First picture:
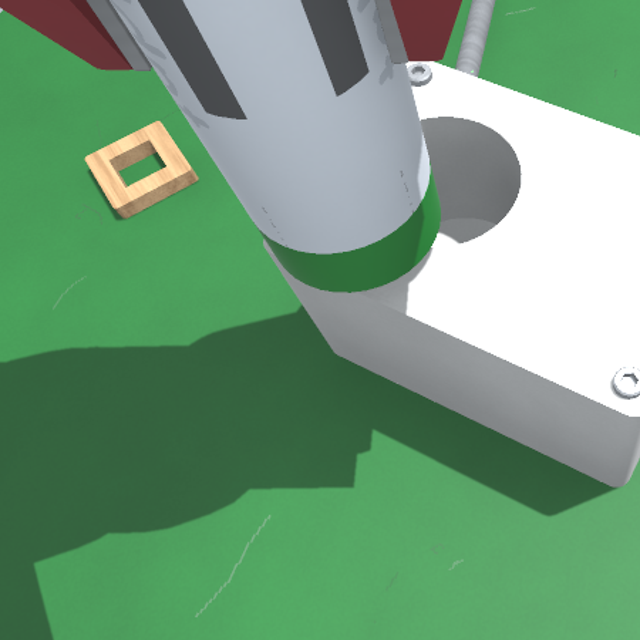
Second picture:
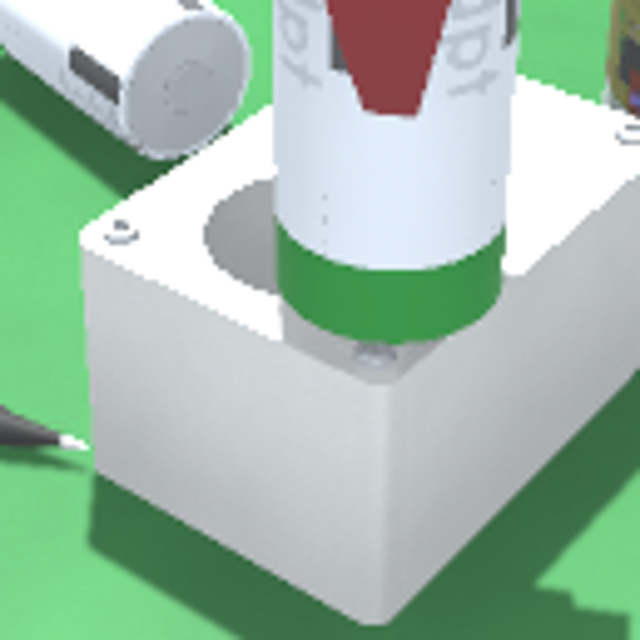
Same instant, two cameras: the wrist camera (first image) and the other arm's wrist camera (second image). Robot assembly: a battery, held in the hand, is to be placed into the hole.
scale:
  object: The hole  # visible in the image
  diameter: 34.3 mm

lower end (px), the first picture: (356, 220)
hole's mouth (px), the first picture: (438, 179)
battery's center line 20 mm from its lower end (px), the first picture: (324, 146)
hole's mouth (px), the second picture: (313, 232)
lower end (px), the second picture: (388, 275)
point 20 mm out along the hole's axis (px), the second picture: (314, 120)
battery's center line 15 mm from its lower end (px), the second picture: (391, 187)
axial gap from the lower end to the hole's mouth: 4 mm
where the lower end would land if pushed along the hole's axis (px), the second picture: (387, 299)
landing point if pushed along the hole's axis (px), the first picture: (362, 234)

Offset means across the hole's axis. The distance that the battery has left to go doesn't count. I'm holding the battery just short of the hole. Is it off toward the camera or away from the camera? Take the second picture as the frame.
It's off toward the camera.

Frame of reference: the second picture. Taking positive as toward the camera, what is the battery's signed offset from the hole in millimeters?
+16 mm

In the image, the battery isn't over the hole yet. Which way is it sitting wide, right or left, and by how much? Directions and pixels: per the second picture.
Right, 11 mm

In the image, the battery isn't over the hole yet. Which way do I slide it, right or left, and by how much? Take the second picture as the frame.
Left, 11 mm

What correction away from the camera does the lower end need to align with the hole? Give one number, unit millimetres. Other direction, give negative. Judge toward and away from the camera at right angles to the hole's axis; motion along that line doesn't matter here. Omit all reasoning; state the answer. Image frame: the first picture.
8

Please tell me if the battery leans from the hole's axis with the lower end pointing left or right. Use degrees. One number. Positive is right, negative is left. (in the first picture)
0
